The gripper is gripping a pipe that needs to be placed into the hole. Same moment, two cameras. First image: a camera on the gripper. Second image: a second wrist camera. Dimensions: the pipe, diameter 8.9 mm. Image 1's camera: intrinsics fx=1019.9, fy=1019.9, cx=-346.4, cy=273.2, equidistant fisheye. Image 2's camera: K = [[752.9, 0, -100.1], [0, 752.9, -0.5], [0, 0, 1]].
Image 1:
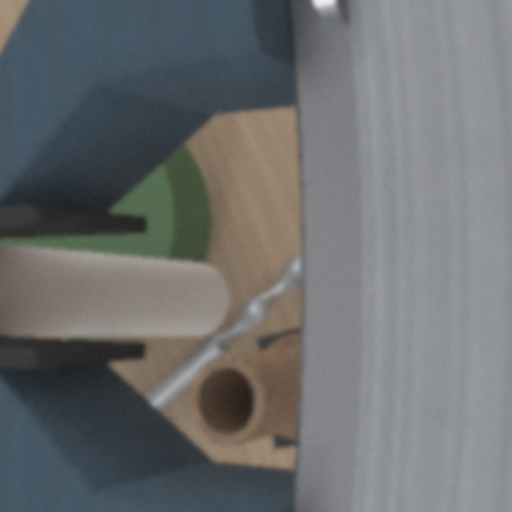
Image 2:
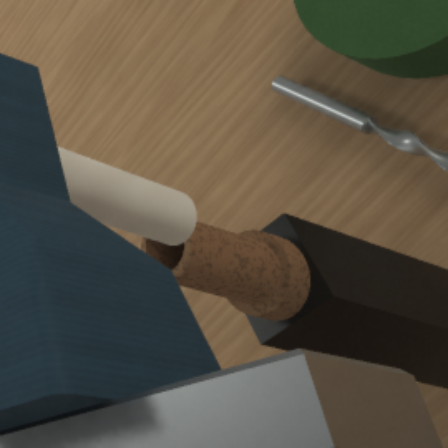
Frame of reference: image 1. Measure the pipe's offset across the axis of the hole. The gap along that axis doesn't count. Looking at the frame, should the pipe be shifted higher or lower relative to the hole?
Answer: Lower

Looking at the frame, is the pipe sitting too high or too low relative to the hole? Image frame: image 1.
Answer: Too high

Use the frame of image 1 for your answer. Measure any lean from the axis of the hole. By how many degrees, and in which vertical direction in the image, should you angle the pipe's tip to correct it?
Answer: 2° up

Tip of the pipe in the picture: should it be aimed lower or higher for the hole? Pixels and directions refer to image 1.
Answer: higher

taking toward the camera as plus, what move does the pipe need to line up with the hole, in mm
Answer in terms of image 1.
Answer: -4.6 mm

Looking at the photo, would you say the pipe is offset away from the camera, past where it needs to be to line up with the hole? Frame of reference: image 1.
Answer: No
